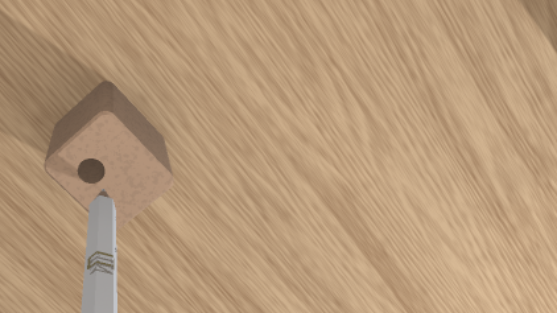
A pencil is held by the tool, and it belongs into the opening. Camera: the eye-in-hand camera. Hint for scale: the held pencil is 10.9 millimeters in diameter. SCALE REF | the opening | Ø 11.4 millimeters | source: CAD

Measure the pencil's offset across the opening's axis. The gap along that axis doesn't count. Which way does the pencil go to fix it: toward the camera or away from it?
Toward the camera, 7.5 mm.
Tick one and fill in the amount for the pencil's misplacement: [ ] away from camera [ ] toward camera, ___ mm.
Away from camera, 7.5 mm
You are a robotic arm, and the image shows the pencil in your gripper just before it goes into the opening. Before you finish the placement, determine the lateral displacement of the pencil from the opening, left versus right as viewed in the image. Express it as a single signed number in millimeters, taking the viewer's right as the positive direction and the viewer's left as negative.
+5.4 mm
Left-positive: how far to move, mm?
5.4 mm
